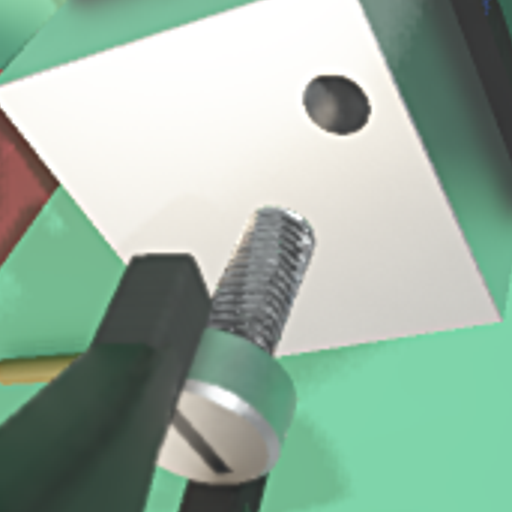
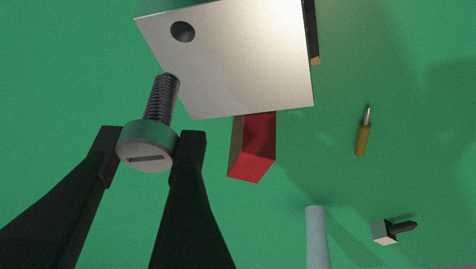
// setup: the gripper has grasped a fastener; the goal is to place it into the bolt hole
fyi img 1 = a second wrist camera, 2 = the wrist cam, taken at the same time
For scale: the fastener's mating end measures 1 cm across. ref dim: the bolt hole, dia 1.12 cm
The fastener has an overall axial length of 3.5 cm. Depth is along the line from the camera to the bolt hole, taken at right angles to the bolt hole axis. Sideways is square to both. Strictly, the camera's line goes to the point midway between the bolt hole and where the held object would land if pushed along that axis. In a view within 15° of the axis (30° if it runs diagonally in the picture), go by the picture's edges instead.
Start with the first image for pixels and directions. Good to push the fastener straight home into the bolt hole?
Yes. It's lined up and straight, so push it straight in.
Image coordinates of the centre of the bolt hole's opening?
[336, 105]
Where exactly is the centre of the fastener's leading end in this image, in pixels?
[282, 232]
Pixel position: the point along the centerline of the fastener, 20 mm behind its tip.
[237, 339]
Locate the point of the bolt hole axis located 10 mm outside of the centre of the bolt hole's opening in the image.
[320, 141]
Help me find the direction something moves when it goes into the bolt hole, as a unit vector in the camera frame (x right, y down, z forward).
[0.16, -0.74, 0.66]
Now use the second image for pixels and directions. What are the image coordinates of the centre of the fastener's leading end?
[168, 81]
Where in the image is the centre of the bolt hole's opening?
[182, 32]
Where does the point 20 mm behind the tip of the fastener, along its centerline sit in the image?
[156, 121]
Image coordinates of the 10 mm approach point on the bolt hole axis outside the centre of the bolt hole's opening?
[178, 46]
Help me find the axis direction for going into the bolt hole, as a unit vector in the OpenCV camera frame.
[0.08, -0.79, 0.61]
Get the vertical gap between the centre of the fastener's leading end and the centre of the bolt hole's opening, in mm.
31.4
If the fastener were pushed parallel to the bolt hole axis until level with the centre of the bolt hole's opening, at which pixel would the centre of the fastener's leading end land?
[183, 32]
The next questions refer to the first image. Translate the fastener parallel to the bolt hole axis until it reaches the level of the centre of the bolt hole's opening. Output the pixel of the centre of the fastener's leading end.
[336, 105]
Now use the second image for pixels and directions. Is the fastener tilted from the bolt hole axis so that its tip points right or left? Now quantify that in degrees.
0°
